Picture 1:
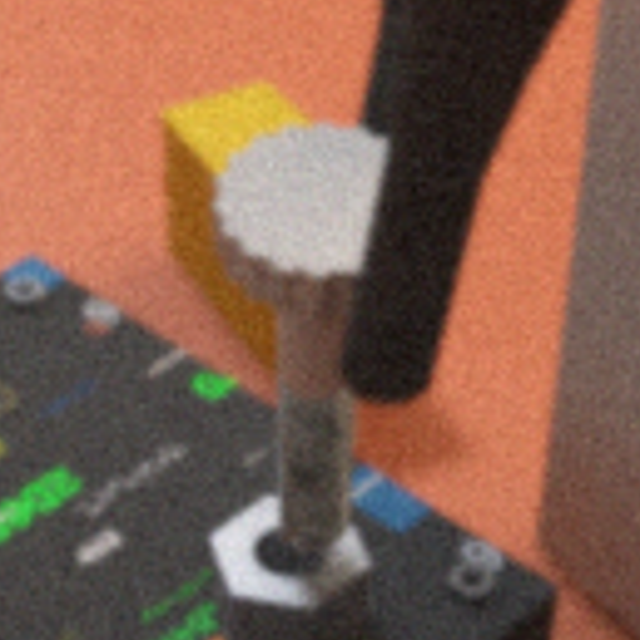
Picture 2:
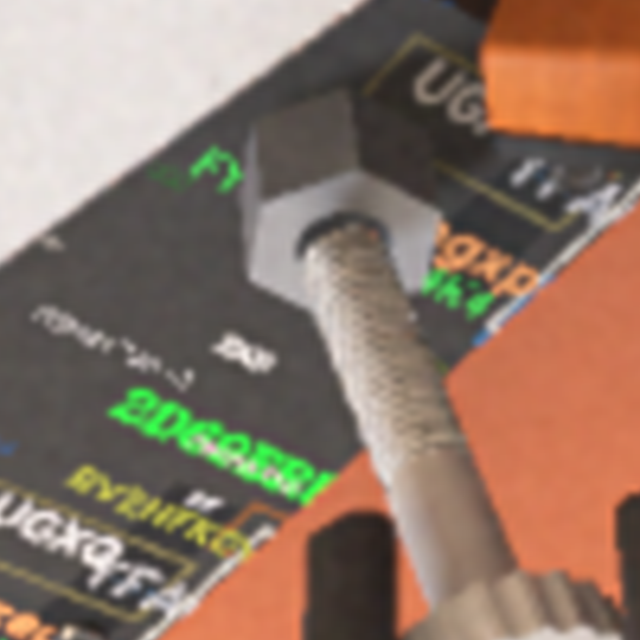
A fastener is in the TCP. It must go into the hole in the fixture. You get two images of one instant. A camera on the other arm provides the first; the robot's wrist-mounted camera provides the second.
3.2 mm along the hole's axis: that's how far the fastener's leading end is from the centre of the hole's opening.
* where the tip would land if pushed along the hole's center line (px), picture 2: [339, 225]
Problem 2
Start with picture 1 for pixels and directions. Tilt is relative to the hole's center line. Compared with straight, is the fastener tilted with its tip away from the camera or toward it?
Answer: It's tilted with its tip away from the camera.
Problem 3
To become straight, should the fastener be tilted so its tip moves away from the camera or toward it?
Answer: It should be tilted so its tip moves toward the camera.
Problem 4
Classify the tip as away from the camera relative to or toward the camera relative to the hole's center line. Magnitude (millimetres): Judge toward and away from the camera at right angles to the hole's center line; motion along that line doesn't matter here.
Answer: away, 0.2 mm
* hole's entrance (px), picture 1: [289, 550]
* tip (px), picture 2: [343, 260]
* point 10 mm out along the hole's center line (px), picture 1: [290, 462]
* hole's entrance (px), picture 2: [344, 246]
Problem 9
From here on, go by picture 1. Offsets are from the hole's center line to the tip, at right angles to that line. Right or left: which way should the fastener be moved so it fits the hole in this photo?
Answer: left
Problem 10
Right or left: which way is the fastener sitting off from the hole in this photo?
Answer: right
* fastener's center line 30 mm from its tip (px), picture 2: [482, 607]
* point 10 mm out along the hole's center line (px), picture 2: [358, 358]
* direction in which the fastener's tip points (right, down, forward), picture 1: [-0.01, 0.62, 0.79]
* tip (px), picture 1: [313, 522]
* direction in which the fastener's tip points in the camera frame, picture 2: [-0.29, -0.74, 0.61]
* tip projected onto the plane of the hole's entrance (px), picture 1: [312, 549]
